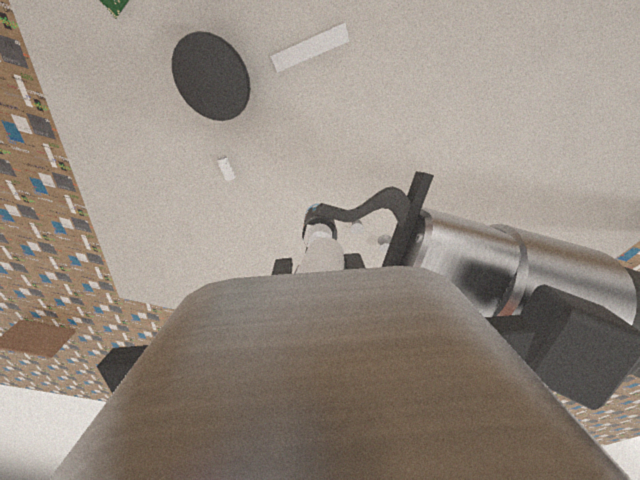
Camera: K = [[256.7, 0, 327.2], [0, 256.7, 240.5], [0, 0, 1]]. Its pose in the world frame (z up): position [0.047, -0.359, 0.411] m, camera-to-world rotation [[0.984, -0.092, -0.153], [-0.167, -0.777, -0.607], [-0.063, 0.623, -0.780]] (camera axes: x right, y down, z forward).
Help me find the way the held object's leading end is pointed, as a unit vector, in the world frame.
[0.00, -0.32, -0.95]
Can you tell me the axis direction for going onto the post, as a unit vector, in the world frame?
[-0.16, -0.32, -0.94]
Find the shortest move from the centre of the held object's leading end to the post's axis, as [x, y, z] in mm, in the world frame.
[-2.3, -0.5, 0.6]
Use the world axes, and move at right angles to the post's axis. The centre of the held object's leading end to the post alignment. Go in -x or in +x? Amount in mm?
-x, 2.3 mm
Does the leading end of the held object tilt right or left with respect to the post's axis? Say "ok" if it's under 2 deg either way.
right
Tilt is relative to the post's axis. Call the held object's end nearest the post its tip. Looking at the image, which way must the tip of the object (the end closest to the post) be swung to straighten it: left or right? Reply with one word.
left
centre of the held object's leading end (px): [325, 255]
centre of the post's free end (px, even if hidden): [320, 248]
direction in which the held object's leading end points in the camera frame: [0.11, -0.34, 0.93]
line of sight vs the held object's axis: 24 deg
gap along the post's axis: 11.6 mm
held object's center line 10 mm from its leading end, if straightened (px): [326, 264]
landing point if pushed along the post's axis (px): [325, 246]
